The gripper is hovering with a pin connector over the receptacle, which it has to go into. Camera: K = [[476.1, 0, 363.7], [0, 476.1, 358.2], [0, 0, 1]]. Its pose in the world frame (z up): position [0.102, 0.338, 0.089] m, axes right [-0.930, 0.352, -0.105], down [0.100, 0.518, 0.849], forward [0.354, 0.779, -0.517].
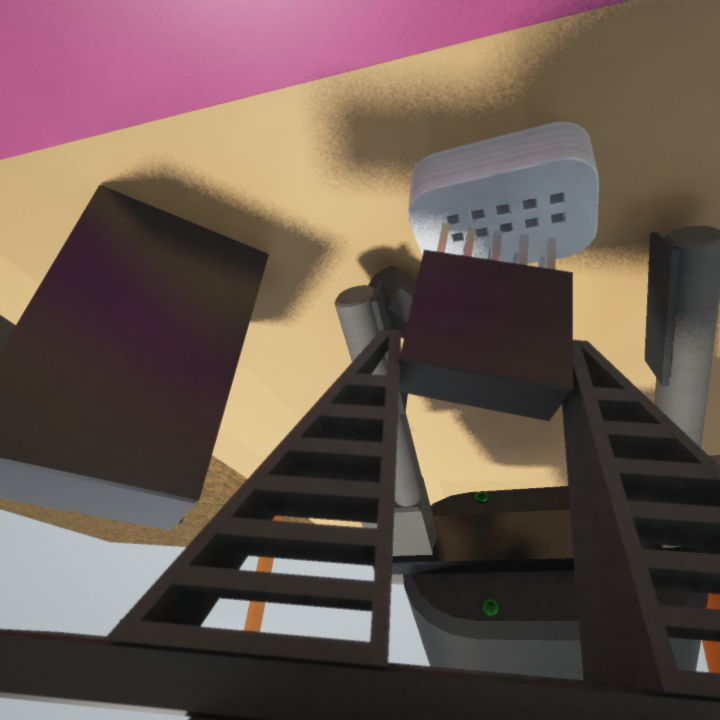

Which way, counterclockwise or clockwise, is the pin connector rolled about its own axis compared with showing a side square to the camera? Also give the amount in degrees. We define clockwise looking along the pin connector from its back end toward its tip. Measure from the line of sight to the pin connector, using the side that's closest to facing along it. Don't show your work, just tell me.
7 degrees clockwise
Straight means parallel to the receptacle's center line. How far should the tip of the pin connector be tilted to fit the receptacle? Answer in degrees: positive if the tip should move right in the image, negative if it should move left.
-7°
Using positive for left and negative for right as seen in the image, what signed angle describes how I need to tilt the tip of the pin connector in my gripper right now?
7°
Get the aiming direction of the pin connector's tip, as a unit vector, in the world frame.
[-0.11, 0.05, -0.99]
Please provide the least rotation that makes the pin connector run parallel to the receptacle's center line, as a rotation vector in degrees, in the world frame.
[-3, -6, 0]
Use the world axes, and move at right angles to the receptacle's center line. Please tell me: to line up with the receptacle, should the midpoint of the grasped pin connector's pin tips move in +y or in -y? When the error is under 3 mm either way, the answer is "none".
none
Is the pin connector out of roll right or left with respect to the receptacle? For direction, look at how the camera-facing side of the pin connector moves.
Right
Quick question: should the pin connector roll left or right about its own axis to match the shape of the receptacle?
Left
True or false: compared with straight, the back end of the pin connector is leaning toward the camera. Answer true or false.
true
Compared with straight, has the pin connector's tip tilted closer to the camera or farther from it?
Farther from the camera.
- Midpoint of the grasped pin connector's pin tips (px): (494, 242)
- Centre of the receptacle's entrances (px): (504, 219)
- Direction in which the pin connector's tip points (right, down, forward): [0.22, -0.83, 0.51]
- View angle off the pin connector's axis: 43 degrees
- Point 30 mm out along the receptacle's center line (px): (512, 340)
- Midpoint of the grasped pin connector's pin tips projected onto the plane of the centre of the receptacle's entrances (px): (493, 220)
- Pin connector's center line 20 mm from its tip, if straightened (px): (498, 323)
